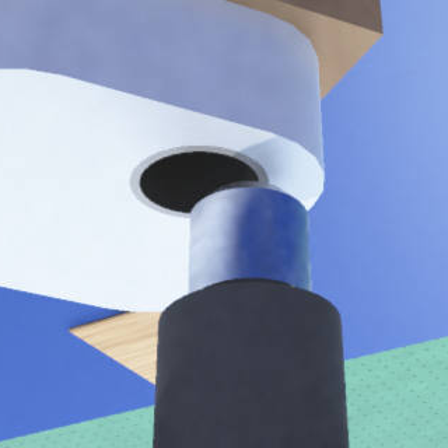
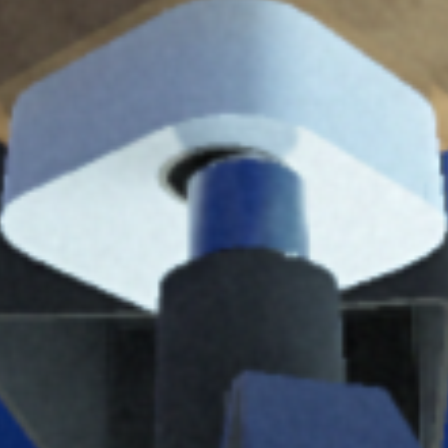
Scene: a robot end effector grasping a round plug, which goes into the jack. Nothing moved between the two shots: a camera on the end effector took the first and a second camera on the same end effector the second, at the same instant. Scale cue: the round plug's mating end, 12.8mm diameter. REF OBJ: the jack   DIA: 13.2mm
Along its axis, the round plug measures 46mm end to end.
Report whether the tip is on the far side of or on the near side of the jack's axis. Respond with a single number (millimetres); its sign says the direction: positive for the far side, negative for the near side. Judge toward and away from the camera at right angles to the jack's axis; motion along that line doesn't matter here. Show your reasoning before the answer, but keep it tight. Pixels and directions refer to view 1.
View 1: tip at (249, 202), jack at (199, 183)
View 2: tip at (247, 174), jack at (225, 179)
Let g be the gap along the axis, d the offset away from view 1's camera, and s the offset to the right in view 1
s ≈ 5.4 mm
In view 1 it looks 2.0 mm out along the axis: 0.86 g + 0.51 d - 0.01 s = 2.0
In view 2 it looks 2.4 mm across the axis (right is positive): 0.93 d + 0.38 s = 2.4
Solving: g = 2.2 mm, d = 0.4 mm
Final answer: 0.4
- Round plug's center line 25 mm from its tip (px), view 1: (250, 435)
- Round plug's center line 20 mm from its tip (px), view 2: (249, 343)
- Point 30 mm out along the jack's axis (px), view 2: (225, 431)
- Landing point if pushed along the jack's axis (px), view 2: (247, 157)
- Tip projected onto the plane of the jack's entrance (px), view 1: (248, 185)
